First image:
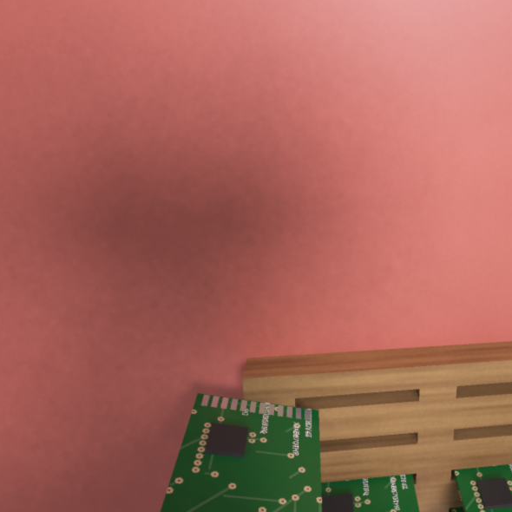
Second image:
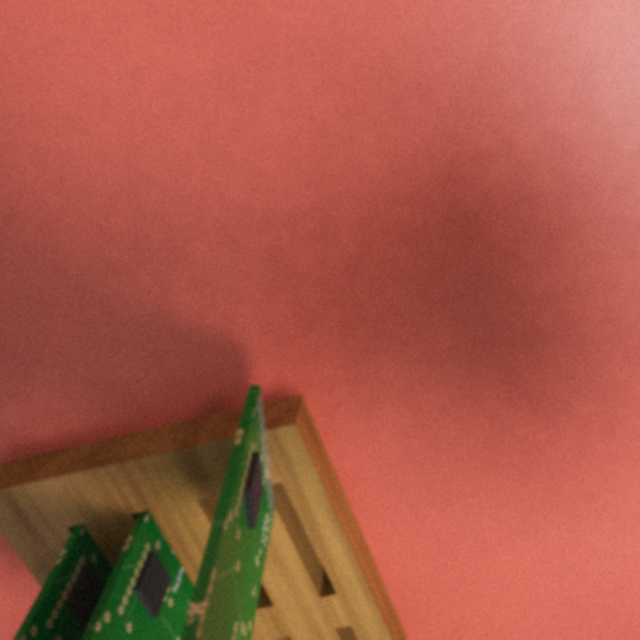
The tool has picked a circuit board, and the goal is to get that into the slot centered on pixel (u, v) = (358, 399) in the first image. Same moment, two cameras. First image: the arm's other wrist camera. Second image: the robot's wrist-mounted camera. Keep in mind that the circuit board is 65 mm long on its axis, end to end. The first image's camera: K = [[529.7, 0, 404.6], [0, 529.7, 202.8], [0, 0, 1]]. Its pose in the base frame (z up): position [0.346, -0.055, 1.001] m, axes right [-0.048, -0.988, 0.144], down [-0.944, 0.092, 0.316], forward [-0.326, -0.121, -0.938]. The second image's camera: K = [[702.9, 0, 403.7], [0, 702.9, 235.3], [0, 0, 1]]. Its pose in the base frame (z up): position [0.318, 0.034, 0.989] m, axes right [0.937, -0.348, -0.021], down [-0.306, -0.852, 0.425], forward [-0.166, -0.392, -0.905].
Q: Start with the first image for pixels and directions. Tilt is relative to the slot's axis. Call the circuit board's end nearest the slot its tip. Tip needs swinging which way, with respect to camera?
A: Toward the camera.

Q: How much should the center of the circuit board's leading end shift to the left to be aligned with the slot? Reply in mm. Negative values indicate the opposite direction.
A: -22.0

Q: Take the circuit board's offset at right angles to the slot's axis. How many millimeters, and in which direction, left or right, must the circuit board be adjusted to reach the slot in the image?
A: 22.0 mm, right

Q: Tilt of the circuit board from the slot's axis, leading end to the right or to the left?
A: left

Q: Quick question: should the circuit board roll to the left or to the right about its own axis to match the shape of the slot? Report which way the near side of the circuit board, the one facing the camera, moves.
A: left
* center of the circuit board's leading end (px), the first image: [259, 404]
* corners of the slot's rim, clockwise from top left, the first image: [294, 398], [419, 388], [419, 401], [295, 410]
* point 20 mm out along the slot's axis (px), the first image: [364, 468]
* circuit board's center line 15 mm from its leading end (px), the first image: [252, 453]
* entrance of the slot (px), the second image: [302, 542]
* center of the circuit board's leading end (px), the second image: [263, 449]
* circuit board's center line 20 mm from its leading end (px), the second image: [240, 553]
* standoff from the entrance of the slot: 0.4 mm
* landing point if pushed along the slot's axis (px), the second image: [263, 447]
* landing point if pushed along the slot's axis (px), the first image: [259, 403]
